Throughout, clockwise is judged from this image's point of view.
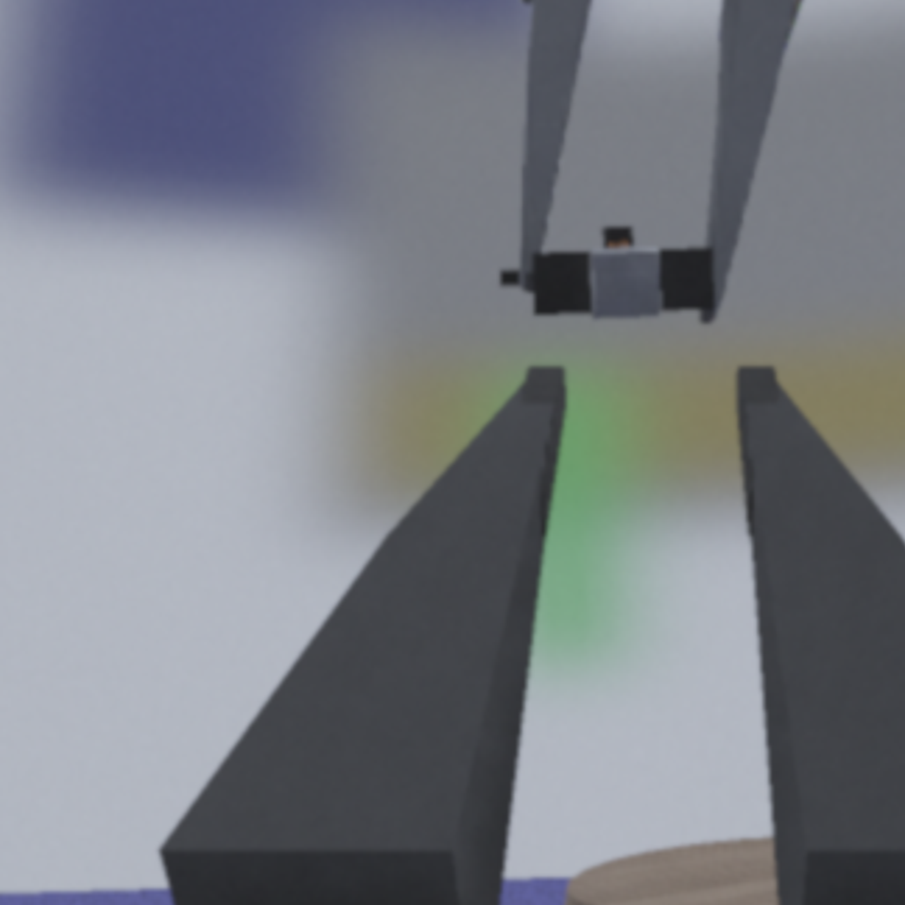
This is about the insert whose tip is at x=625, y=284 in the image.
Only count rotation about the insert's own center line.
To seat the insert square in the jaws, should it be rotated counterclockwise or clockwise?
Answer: Clockwise
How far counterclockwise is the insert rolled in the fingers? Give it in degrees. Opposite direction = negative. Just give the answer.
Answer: 12
